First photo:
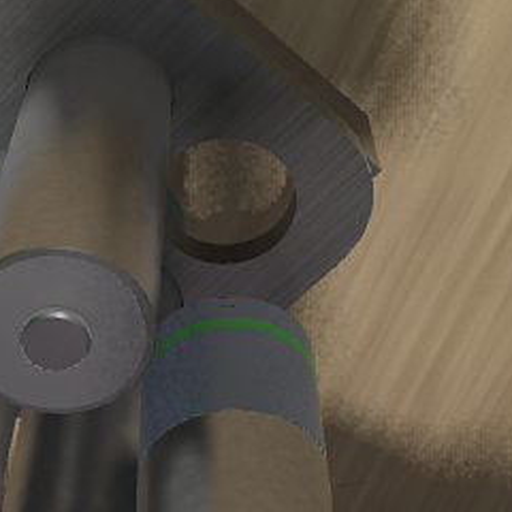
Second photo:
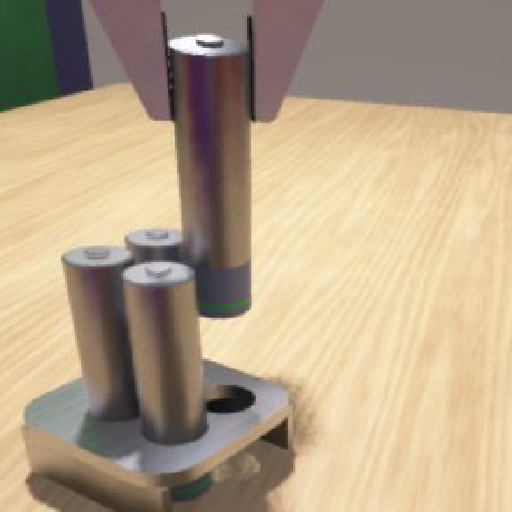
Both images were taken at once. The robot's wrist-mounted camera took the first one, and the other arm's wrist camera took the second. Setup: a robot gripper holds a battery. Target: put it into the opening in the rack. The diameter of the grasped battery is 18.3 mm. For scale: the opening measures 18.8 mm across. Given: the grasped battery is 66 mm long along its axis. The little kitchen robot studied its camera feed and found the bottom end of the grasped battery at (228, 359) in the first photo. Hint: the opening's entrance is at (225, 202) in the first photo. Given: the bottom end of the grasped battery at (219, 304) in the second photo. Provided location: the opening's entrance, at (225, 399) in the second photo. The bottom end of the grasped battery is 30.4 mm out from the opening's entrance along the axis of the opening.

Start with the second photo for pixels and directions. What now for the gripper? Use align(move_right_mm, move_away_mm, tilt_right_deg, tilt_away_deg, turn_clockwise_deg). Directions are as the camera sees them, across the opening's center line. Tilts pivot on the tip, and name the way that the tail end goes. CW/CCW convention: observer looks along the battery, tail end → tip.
align(0.0, 0.0, -1, 7, 0)
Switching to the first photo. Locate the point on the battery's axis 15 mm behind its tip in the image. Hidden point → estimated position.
(233, 479)
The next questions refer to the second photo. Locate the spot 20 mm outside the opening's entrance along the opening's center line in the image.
(221, 338)
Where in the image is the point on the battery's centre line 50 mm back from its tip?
(212, 115)
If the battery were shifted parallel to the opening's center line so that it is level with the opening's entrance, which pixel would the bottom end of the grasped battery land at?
(225, 399)
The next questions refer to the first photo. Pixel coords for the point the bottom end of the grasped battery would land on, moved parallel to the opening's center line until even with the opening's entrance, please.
(225, 202)
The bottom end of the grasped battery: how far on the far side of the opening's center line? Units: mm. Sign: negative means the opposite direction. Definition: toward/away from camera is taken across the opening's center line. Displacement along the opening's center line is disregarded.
0.0
